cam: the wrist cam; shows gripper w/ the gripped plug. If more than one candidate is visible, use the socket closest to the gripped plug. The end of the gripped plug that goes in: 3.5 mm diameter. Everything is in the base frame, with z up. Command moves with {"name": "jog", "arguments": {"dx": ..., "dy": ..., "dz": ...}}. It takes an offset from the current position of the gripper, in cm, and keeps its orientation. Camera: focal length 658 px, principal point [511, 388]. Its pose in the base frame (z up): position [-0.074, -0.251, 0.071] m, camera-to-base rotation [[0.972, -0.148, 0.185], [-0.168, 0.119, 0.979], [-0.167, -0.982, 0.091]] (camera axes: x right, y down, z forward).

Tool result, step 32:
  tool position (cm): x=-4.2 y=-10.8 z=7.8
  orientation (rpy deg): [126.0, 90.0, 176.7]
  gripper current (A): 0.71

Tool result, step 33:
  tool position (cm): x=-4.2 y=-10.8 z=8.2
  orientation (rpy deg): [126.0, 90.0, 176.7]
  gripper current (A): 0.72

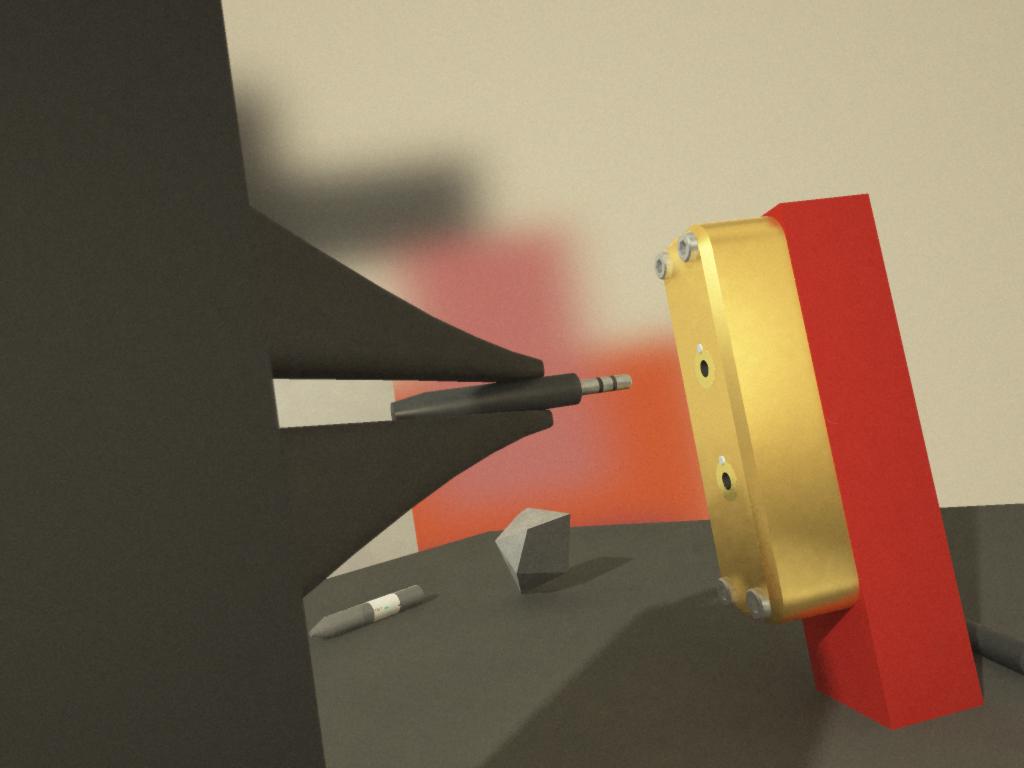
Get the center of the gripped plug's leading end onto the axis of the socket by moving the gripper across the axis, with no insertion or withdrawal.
{"name": "jog", "arguments": {"dx": 0.0, "dy": -0.1, "dz": 0.0}}
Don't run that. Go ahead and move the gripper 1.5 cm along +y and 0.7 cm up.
{"name": "jog", "arguments": {"dx": 0.0, "dy": 1.5, "dz": 0.7}}
